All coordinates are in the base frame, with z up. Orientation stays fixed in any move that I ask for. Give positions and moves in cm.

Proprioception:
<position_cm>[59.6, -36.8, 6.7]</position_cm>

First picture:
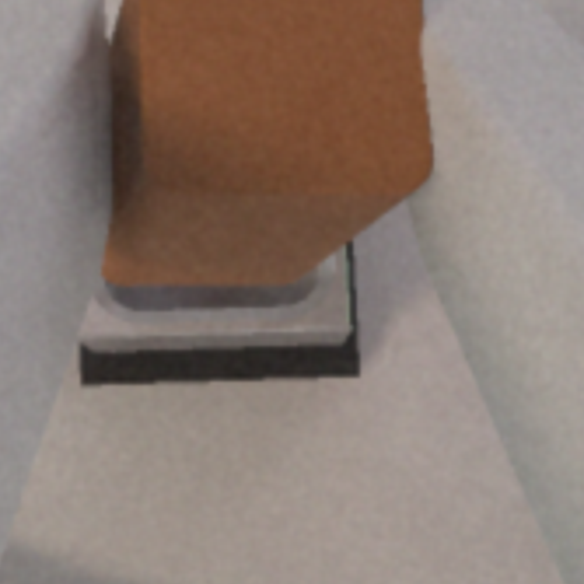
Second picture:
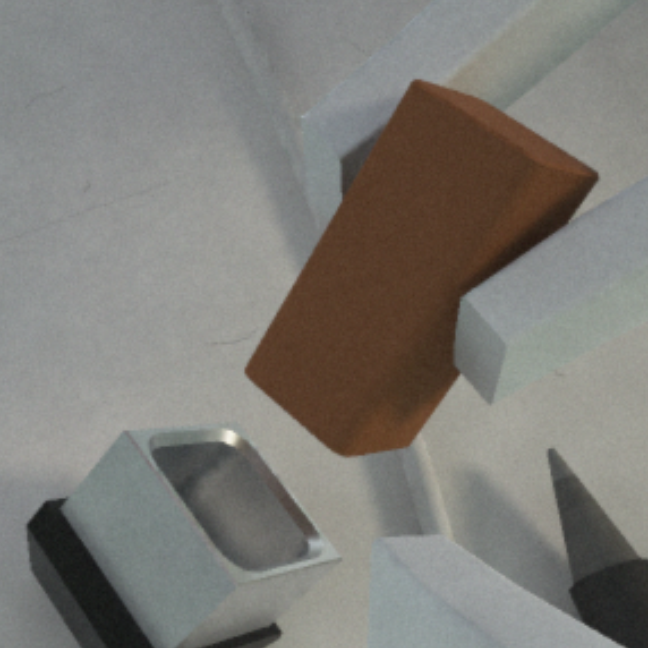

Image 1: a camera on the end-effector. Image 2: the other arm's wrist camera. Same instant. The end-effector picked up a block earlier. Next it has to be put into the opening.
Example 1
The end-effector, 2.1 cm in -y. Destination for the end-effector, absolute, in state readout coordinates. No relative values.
[59.6, -38.9, 6.7]
